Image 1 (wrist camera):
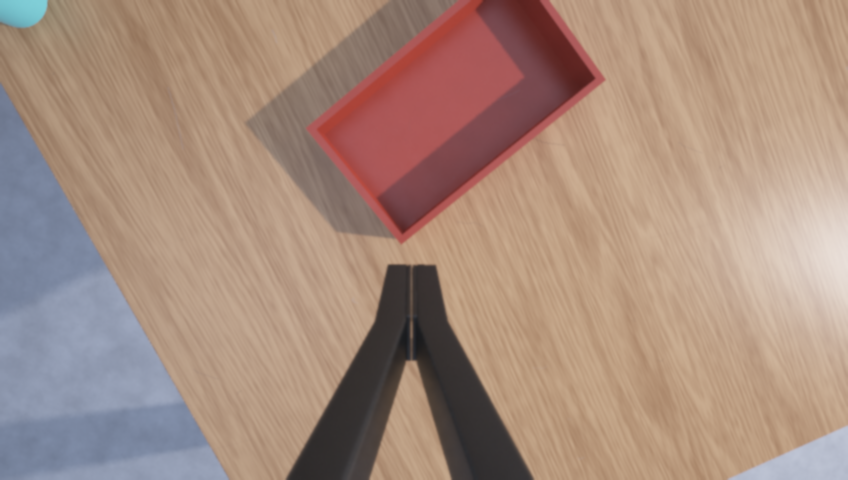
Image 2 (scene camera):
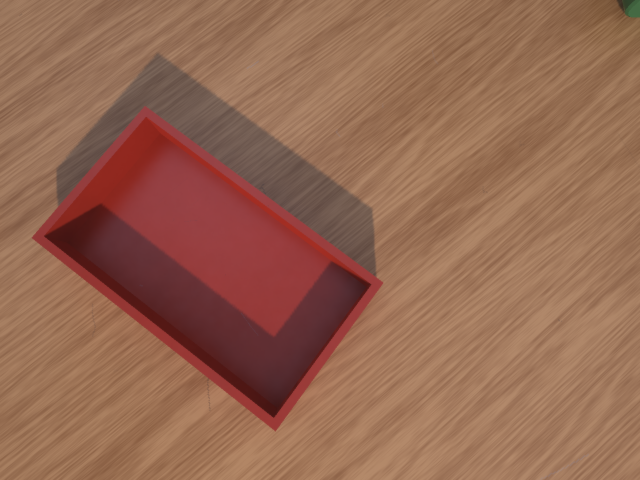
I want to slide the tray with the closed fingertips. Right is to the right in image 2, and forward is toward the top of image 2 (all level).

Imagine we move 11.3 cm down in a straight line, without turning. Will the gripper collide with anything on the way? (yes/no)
yes
